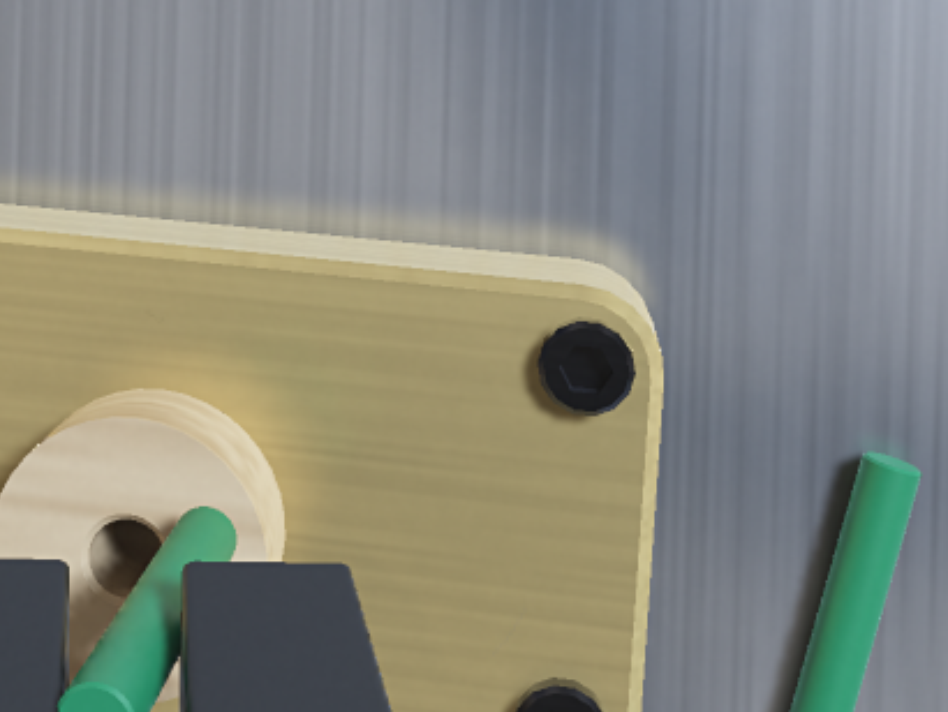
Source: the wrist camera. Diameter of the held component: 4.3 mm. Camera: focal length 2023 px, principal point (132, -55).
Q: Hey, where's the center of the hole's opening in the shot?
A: (125, 560)
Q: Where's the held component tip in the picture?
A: (205, 537)
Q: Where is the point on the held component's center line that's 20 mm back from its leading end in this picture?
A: (149, 633)
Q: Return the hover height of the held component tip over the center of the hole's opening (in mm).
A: 3.6
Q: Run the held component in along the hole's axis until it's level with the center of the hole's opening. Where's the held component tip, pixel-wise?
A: (214, 522)
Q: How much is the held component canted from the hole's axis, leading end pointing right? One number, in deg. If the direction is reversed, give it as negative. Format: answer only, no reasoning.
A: 0
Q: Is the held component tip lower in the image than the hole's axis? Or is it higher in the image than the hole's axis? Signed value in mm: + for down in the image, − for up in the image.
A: -3.0
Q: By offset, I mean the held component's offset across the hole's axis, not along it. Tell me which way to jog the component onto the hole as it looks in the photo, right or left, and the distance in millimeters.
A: Left, 6.3 millimeters
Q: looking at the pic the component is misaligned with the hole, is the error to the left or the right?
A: to the right
